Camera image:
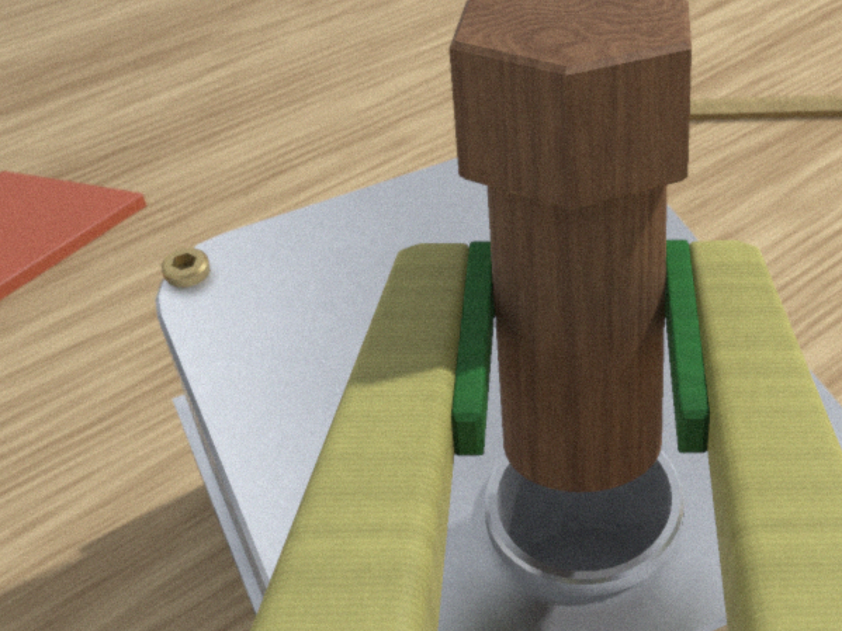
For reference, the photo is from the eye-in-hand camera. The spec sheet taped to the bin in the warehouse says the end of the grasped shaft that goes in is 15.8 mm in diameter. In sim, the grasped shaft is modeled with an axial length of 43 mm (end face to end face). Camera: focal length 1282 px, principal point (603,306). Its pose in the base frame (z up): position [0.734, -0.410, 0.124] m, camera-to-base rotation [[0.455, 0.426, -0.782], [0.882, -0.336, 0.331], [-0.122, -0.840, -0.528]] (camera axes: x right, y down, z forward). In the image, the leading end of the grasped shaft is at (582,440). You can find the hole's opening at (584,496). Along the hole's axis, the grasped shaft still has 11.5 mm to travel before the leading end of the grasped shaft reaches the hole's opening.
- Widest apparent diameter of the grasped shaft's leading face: 158 px
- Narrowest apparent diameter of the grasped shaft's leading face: 98 px
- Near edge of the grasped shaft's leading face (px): (583,492)
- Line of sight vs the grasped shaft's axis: 52°
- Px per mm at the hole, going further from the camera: 7.7
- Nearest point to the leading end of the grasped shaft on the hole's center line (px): (583,428)
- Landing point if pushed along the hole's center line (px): (583,507)
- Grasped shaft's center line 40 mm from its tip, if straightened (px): (578,116)
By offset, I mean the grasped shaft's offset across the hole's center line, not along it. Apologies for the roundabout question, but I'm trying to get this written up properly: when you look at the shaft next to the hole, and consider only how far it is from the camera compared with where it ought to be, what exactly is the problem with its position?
It's too close to the camera
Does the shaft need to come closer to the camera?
No.
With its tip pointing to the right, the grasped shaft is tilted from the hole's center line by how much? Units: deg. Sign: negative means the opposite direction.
0
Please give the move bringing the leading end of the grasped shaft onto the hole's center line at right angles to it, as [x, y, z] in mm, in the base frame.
[-1.3, 0.8, 0.3]
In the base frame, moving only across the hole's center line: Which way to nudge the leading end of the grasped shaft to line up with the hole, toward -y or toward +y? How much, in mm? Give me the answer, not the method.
+y, 0.8 mm
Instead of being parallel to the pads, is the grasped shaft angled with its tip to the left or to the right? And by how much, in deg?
Right, 1°
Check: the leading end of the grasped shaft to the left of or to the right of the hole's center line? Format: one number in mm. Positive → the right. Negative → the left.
-0.1
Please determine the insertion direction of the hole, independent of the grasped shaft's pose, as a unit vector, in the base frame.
[-0.26, 0.00, -0.96]
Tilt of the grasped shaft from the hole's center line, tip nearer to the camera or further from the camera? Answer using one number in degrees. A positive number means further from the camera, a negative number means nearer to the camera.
-13
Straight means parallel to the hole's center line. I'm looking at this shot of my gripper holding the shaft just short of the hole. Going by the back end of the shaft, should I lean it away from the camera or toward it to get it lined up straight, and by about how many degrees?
Toward the camera, 13°
